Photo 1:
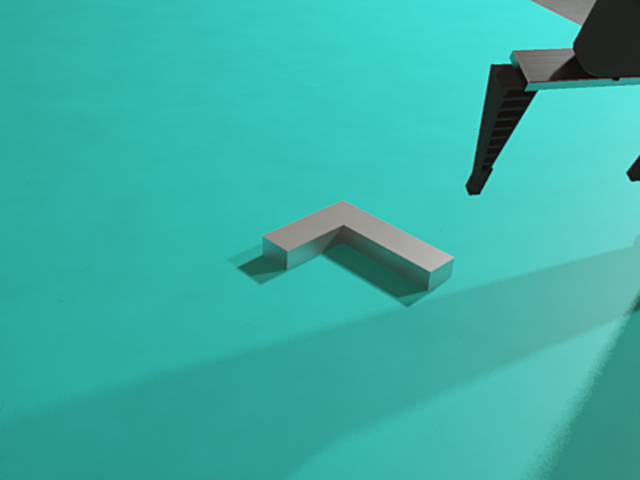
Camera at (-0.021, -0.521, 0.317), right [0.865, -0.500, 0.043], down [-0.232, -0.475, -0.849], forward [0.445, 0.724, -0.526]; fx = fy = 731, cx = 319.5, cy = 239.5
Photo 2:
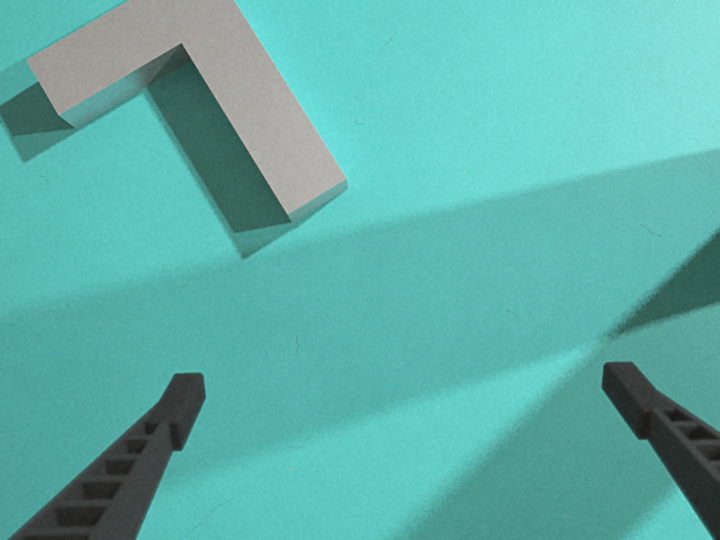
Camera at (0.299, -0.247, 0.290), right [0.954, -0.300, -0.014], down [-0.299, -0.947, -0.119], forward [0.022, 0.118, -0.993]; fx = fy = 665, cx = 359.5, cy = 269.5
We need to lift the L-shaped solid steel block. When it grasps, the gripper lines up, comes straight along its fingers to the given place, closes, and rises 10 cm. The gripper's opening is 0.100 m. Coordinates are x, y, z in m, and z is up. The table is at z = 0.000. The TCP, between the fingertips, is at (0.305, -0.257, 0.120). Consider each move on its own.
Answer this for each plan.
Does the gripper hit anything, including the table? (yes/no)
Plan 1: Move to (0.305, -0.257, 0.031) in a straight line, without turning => no
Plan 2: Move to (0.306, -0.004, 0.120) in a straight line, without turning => no
